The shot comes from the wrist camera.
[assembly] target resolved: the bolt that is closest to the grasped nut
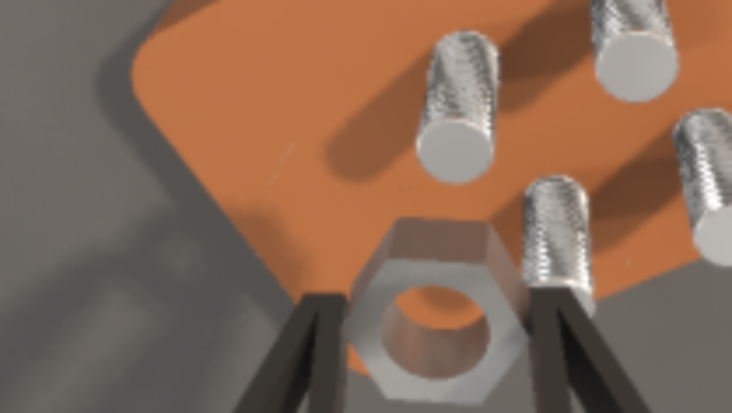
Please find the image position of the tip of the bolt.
x=454, y=152

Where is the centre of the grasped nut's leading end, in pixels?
x=442, y=285

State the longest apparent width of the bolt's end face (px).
77

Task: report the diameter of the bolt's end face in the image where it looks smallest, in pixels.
65

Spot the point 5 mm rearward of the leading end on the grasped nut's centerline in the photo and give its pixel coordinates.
x=437, y=313

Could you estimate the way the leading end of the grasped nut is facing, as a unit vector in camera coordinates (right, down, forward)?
[0.07, -0.36, 0.93]

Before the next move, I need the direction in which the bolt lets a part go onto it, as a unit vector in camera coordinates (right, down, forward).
[0.06, -0.46, 0.89]

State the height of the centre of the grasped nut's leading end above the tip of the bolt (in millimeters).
27.4

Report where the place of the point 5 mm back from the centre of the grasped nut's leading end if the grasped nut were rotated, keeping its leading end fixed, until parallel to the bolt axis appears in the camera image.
x=438, y=317

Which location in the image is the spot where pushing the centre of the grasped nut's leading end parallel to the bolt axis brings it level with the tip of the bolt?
x=458, y=148

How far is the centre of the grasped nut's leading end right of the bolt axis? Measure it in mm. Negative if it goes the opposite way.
+0.4

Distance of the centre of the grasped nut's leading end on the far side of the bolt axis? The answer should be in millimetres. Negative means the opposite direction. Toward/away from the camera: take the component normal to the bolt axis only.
-0.8

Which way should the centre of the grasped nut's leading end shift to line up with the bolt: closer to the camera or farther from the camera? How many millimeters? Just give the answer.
0.8 mm farther

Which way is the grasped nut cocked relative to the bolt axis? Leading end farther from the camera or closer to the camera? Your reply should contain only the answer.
Farther

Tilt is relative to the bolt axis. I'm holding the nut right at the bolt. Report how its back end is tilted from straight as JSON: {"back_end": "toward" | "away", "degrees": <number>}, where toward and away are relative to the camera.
{"back_end": "toward", "degrees": 5.8}
